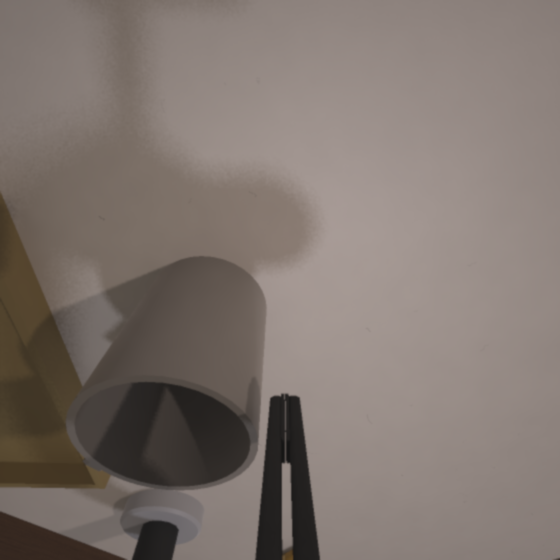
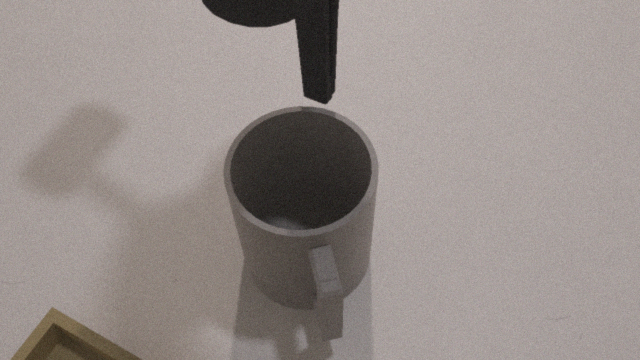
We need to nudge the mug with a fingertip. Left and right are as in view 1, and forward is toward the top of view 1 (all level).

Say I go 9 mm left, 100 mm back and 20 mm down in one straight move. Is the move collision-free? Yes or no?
Yes
